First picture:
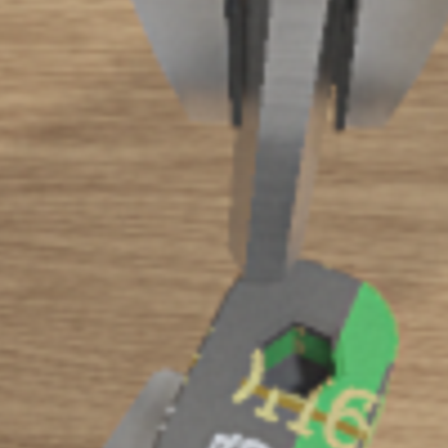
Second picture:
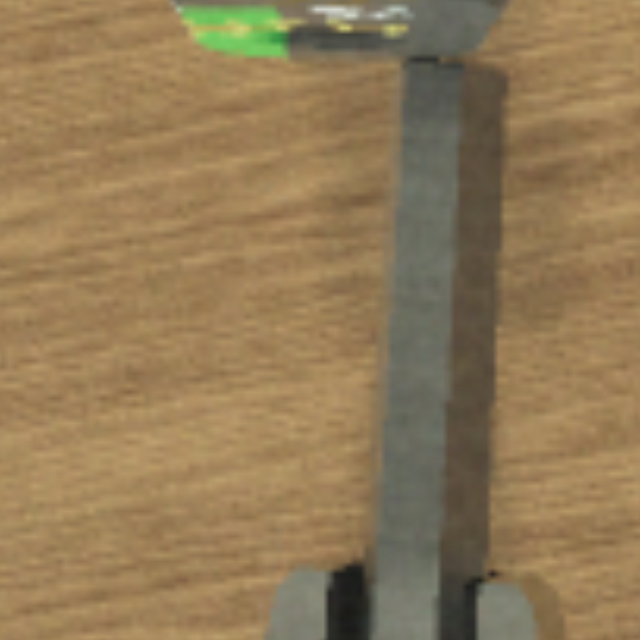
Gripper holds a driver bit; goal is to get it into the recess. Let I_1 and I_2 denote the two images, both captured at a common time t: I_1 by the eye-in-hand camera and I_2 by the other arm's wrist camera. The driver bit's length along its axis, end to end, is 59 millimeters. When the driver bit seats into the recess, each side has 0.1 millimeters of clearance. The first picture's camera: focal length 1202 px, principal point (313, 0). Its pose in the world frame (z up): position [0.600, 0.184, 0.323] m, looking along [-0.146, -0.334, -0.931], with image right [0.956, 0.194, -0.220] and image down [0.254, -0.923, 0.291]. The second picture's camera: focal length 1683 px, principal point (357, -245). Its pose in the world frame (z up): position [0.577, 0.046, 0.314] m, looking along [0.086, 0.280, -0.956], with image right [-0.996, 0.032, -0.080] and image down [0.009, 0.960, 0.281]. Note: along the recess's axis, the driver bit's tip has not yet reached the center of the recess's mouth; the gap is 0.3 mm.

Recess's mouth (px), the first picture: (299, 355)
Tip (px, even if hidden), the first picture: (264, 252)
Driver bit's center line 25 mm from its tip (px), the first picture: (276, 151)
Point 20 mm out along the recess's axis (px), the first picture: (305, 283)
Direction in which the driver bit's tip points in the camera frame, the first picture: [-0.09, 0.59, 0.80]
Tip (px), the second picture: (450, 64)
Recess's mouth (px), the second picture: (333, 39)
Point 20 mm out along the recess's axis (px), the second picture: (326, 336)
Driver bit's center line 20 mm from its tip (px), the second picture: (436, 338)
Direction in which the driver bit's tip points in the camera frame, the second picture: [0.07, -0.95, 0.29]
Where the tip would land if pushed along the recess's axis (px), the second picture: (450, 59)
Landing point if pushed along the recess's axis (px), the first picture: (264, 253)

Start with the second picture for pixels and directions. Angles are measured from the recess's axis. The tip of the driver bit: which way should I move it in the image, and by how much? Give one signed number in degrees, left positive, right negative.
3°

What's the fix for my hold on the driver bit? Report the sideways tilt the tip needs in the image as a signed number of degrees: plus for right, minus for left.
-3°

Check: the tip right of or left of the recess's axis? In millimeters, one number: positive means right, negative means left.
8.7

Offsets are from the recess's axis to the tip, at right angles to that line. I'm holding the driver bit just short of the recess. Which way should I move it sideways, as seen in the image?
Left.

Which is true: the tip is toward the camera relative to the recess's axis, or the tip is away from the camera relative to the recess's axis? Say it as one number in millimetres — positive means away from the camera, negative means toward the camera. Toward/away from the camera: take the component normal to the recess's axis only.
10.4

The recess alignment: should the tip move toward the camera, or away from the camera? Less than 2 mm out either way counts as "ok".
Toward

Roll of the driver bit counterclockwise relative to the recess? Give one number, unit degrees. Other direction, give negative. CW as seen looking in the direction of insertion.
21
